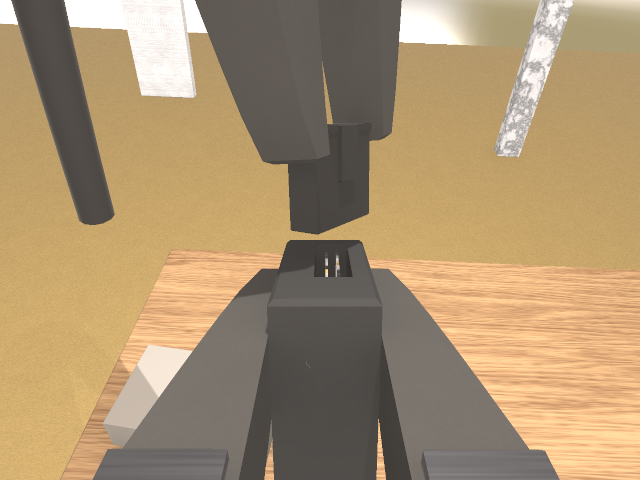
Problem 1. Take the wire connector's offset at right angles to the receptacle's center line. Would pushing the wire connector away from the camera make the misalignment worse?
Yes
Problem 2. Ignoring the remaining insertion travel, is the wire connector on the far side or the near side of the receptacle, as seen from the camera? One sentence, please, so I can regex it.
It is on the far side.
